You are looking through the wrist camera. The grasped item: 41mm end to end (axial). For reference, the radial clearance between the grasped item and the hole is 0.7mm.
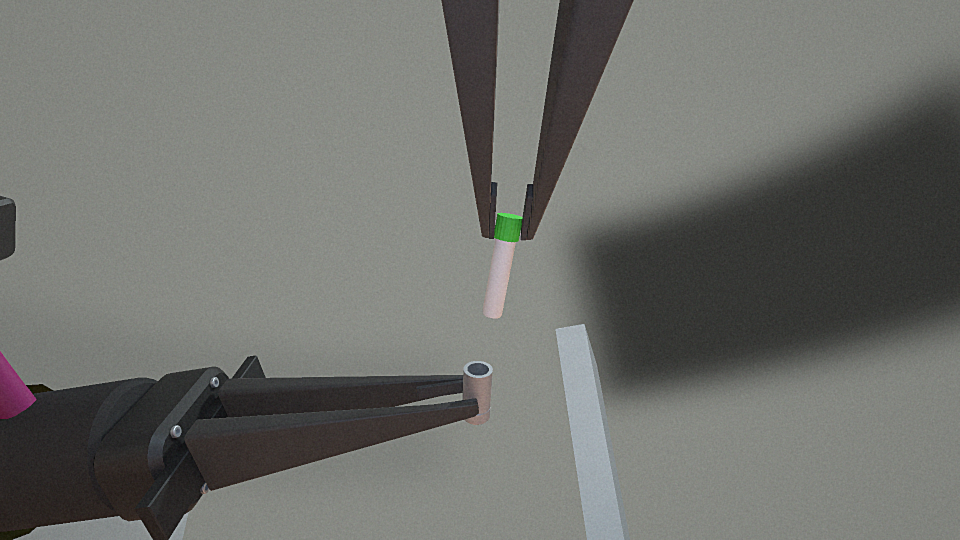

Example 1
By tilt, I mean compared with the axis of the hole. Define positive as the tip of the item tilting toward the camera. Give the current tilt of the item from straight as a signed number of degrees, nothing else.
8.1
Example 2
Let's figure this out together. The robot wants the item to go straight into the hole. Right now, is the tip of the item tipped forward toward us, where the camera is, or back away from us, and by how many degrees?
Forward toward us, 8.1 degrees.
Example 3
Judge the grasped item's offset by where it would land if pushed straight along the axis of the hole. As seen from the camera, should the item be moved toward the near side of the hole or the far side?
far
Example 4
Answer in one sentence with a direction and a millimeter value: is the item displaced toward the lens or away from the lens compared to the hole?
It is displaced 5 mm toward the lens.
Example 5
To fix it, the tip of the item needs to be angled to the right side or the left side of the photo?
It needs to be angled to the right side.
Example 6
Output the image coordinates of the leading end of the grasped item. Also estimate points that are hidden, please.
x=491, y=314
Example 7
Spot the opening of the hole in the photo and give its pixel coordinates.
x=478, y=369
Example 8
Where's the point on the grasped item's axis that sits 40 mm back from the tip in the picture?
x=509, y=218
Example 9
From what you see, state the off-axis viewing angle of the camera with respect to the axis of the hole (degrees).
55.3°
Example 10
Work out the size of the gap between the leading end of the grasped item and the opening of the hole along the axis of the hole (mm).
30 mm
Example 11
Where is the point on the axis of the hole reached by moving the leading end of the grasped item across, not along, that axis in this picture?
x=481, y=308
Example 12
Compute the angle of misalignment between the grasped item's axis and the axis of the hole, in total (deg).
10.7°
